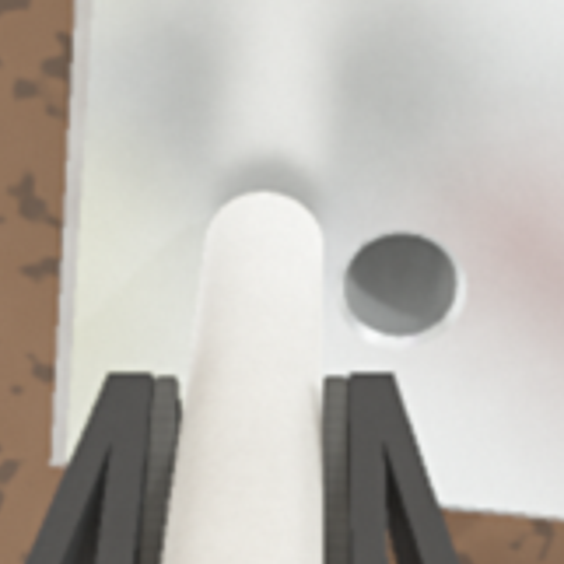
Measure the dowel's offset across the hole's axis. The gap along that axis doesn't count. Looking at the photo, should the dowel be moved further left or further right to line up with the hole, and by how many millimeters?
Further right, 11.9 mm
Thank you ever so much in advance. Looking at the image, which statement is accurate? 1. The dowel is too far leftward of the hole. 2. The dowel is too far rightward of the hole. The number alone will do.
1
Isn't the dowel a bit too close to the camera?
Yes
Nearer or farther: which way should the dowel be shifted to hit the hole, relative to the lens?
Farther
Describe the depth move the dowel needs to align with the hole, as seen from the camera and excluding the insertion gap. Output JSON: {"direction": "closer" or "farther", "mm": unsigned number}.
{"direction": "farther", "mm": 6.3}
